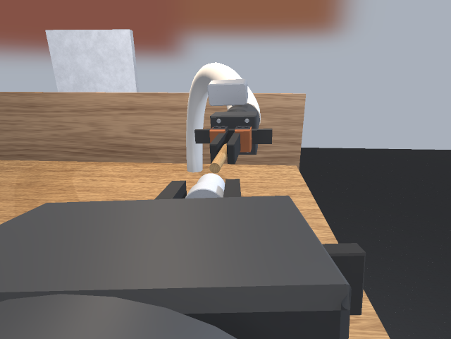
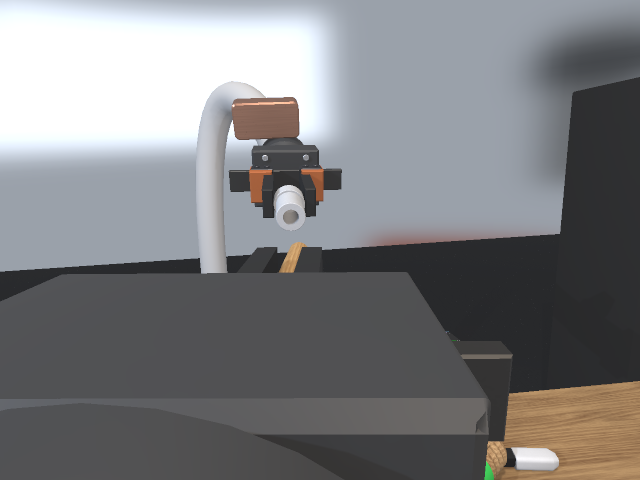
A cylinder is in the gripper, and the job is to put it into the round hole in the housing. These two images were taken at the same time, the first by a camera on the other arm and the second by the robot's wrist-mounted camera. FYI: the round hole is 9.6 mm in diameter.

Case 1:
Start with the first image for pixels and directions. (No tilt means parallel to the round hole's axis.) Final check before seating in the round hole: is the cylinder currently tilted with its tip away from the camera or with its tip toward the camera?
It is tilted with its tip 11° away from the camera.
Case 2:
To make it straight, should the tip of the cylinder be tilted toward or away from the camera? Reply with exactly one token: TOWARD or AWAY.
TOWARD
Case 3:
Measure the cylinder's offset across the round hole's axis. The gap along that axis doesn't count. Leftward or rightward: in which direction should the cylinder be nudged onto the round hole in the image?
Rightward
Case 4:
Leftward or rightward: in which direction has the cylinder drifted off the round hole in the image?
Leftward
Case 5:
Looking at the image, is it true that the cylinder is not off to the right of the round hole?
Yes
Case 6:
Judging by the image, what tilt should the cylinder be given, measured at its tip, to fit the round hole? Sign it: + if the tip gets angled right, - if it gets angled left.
4°
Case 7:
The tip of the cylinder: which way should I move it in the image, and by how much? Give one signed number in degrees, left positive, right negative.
-4°
